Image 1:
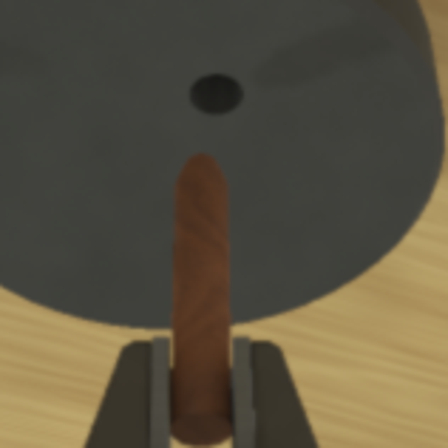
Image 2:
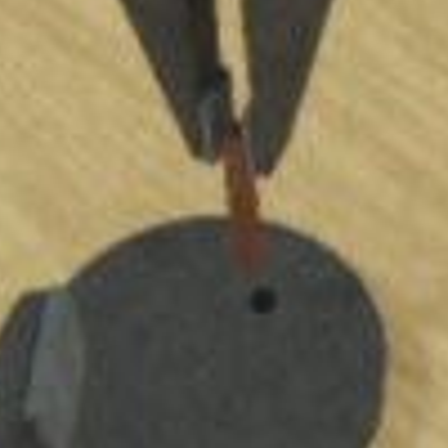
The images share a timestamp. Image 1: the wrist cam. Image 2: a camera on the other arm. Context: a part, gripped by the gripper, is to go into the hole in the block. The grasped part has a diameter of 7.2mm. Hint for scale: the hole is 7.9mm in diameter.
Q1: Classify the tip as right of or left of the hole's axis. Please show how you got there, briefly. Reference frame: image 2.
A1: Tip at (248, 268), hole at (262, 300)
Gap along the axis ≈ 13.1 mm
Pushed straight in, it lands at (253, 300)
Its miss has a component of 9.5 px left
Scale that way ≈ 4.06 px/mm
Offset = 9.5 / 4.06 = 2.3 mm
Final answer: left
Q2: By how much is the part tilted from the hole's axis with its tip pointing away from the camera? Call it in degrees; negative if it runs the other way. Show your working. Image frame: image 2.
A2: If it were straight, the part would be seen about 37° from end-on
It's seen about 40° from end-on
Its back end leans 40 - 37 = 3° away from the camera, so its tip points toward the camera
Final answer: -3
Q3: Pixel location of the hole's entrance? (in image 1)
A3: (216, 94)
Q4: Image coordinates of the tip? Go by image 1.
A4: (201, 165)
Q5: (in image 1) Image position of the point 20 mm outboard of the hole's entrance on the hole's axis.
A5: (218, 199)
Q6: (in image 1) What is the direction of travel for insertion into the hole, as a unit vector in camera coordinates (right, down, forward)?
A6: [0.00, -0.83, 0.56]
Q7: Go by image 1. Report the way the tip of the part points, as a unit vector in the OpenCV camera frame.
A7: [0.00, -0.79, 0.61]
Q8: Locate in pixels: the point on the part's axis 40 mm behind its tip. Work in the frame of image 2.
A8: (237, 145)
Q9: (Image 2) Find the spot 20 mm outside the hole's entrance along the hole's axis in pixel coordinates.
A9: (256, 250)
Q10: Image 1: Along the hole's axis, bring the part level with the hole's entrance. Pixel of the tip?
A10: (200, 99)
